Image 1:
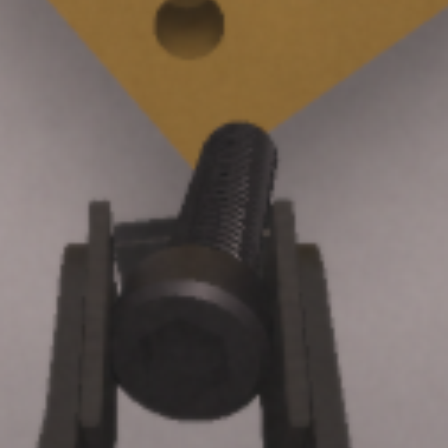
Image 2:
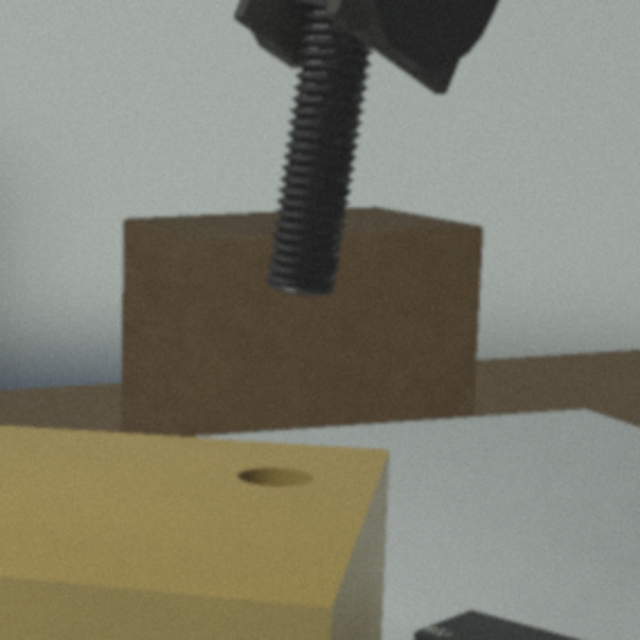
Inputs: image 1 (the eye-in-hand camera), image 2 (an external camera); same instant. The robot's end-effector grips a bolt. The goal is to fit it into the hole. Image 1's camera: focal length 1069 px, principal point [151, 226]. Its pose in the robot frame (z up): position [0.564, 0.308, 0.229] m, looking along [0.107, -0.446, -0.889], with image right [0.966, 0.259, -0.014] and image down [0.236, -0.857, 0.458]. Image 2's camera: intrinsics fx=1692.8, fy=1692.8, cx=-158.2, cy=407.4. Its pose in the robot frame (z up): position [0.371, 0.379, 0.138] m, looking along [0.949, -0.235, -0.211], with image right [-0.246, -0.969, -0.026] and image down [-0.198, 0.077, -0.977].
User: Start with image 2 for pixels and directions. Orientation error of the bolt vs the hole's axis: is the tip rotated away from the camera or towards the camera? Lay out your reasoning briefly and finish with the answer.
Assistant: If it were straight, the bolt would be seen about 82° from end-on
It's seen about 75° from end-on
Its tail end leans 82 - 75 = 7° towards the camera, so its tip points away from the camera
Answer: Away

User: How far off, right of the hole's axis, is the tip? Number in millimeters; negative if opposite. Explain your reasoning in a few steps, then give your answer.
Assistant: Tip at [300, 287], hole at [275, 477]
Gap along the axis ≈ 25.1 mm
Pushed straight in, it lands at [294, 458]
Its miss has a component of 19.2 px right
Scale that way ≈ 7.24 px/mm
Offset = 19.2 / 7.24 = 2.7 mm
Answer: 2.7

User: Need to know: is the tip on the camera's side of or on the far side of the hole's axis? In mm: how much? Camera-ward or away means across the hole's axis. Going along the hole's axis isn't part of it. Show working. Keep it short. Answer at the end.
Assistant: Image 2: tip at [300, 287], hole at [275, 477]
Image 1: tip at [240, 155], hole at [189, 25]
Let g be the gap along the axis, d the offset away from image 2's camera, and s the offset to the right in image 2
s ≈ 2.6 mm
In image 2 it looks 27.2 mm out along the axis: 0.97 g + 0.25 d = 27.2
In image 1 it looks 5.5 mm across the axis (right is positive): 0.67 d - 0.75 s = 5.5
Solving: g = 25.2 mm, d = 11.1 mm
Answer: 11.1 mm to the far side
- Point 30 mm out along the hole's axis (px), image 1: [193, 97]
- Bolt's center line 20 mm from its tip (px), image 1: [221, 223]
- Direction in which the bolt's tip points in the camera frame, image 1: [0.18, -0.45, 0.88]
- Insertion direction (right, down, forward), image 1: [0.01, -0.46, 0.89]
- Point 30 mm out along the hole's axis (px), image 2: [281, 263]
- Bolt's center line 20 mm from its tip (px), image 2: [321, 148]
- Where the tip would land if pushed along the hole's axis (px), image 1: [230, 88]
